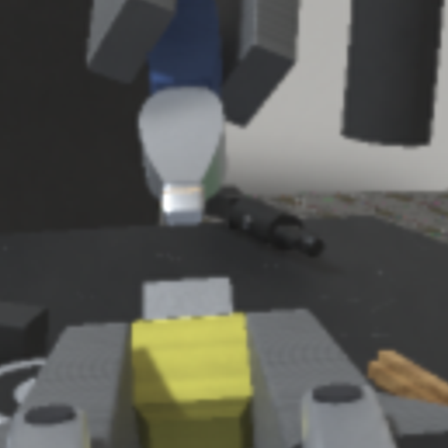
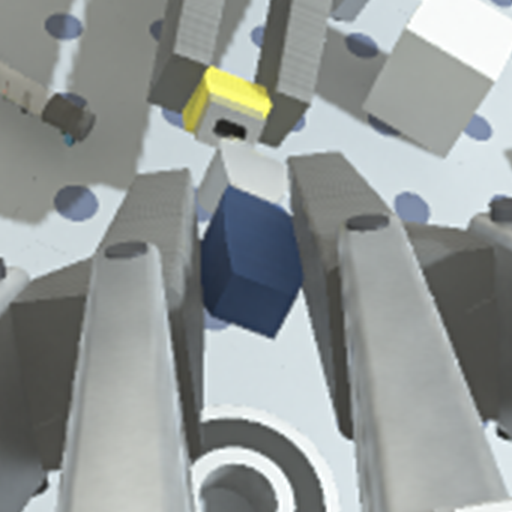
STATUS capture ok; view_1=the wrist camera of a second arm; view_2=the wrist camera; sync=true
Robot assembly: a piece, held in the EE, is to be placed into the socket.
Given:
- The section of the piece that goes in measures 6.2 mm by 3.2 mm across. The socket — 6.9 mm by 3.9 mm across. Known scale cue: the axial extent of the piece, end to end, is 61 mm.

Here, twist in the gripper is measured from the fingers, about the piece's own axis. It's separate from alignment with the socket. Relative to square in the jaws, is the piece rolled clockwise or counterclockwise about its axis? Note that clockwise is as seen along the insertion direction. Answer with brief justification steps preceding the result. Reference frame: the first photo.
Across its tip, its midline runs from [165, 218] to [202, 216]
Square in the fingers, that would run from [167, 211] to [200, 223]
So it's rolled about 31° clockwise
Answer: Clockwise
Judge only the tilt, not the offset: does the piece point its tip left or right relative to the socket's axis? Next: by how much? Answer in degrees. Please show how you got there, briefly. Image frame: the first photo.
Tip at [183, 217]
50 mm back along its center line: [184, 36]
If it were straight, that would be at [174, 29]
The difference has a component of 10.0 px right
At about 5.52 px/mm, that's 10.0 / 5.52 = 1.8 mm
Its back end leans asin(1.8 / 50) = 2° that way, so its tip points left
Answer: 2° left
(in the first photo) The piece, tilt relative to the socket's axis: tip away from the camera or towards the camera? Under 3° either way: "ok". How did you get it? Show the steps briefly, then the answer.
Tip at [183, 217]
50 mm back along its center line: [184, 36]
If it were straight, that would be at [174, 29]
The difference has a component of 7.6 px away from the camera
At about 4.49 px/mm, that's 7.6 / 4.49 = 1.7 mm
Its back end leans asin(1.7 / 50) = 2° that way, so its tip points towards the camera
Answer: ok
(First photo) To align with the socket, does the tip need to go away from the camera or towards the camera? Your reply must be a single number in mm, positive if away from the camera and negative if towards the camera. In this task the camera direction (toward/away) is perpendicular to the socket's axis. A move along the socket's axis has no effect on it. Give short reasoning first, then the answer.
The first photo: tip at [183, 217], socket at [188, 301]
The second photo: tip at [240, 147], socket at [230, 131]
Let g be the gap along the axis, d the offset away from the first photo's camera, and s the offset to the right in the first photo
s ≈ 0.0 mm
In the first photo it looks 12.7 mm out along the axis: 0.74 g - 0.68 d = 12.7
In the second photo it looks 3.4 mm out along the axis: 0.33 g + 0.79 d - 0.51 s = 3.4
Solving: g = 15.3 mm, d = -2.1 mm
Answer: 2.1
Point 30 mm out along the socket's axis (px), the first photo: [181, 164]
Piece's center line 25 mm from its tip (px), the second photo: [244, 200]
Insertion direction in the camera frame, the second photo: [-0.08, -0.39, 0.92]
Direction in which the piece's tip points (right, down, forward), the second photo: [-0.04, -0.41, 0.91]
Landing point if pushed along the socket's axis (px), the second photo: [234, 121]
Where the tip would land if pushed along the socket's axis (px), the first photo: [187, 291]
